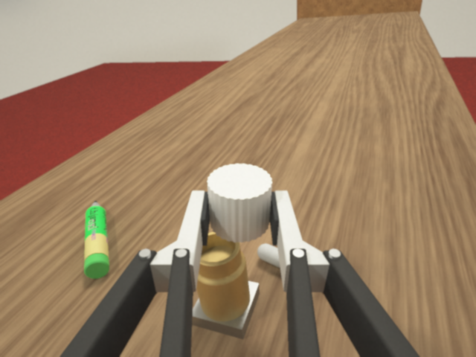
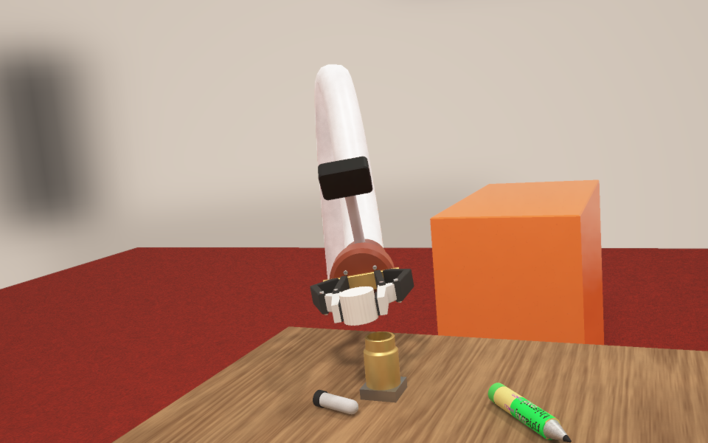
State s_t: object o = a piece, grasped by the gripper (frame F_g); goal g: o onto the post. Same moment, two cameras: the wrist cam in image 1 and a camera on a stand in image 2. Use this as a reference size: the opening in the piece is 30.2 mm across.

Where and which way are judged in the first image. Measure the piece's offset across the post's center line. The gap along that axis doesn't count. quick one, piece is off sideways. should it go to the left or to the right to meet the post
to the left
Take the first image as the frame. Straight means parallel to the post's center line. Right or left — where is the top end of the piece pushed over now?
It is pushed over to the right.
